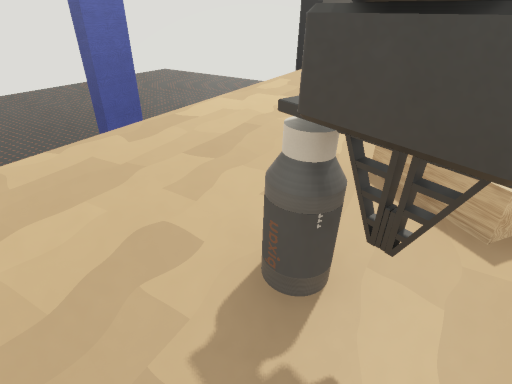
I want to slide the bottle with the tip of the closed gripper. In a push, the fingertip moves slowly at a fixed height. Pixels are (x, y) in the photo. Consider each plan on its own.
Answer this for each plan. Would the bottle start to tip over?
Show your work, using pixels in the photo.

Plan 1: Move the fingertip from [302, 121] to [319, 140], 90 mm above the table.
Center of mass: [301, 215]
The push is 90 mm up, and the edge of the base is 22 mm past the center of mass.
Tipping takes table friction over about 0.2, and most tables have more.
Answer: Yes

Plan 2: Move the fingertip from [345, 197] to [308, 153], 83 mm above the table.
Center of mass: [301, 215]
The push is 83 mm up, and the edge of the base is 22 mm past the center of mass.
Tipping takes table friction over about 0.3, and most tables have more.
Answer: Yes
